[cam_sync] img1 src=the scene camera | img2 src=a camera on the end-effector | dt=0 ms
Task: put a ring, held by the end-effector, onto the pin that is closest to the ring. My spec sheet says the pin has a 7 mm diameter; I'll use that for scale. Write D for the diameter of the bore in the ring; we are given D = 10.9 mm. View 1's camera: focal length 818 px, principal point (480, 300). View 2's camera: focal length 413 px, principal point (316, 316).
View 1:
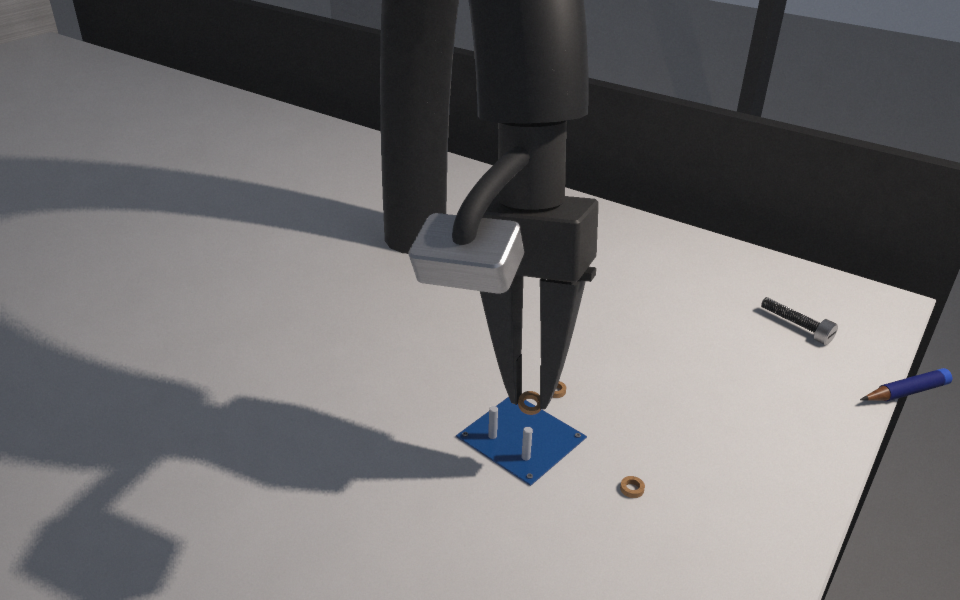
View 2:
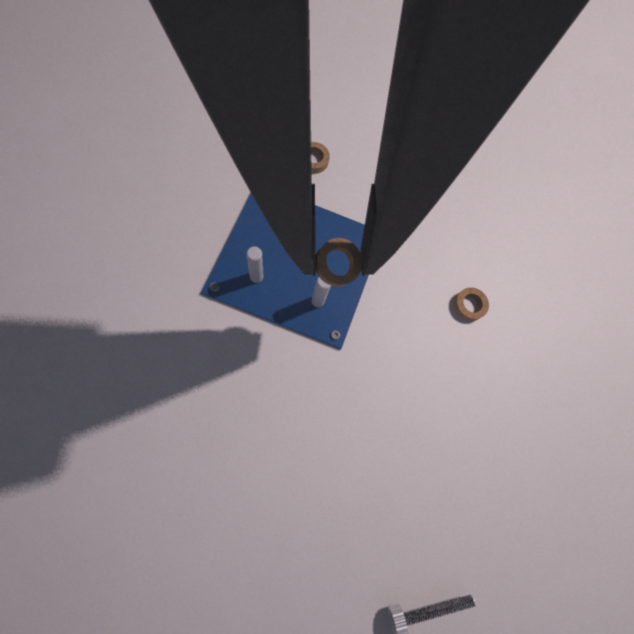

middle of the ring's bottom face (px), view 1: (530, 404)
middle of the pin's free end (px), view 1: (527, 429)
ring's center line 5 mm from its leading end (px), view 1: (530, 401)
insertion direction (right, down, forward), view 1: [-0.02, 0.83, 0.56]
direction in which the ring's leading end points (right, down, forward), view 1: [-0.07, 0.66, 0.74]
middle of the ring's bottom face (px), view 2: (336, 263)
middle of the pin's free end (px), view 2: (324, 281)
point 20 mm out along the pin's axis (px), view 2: (330, 263)
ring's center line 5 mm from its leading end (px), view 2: (340, 261)
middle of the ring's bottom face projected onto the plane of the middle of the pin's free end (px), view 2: (327, 287)
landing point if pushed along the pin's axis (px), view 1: (528, 432)
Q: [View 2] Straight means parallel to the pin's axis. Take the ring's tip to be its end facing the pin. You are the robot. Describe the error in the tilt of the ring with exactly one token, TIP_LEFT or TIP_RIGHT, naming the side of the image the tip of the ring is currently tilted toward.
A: TIP_LEFT
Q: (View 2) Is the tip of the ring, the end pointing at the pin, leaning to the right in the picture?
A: No
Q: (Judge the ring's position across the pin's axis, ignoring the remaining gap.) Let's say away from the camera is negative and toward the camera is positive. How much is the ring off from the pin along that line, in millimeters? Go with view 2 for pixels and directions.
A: +3 mm
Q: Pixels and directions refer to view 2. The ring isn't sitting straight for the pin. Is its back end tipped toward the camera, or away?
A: Toward
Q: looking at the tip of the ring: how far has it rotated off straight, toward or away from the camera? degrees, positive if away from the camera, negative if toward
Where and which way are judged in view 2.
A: +9°
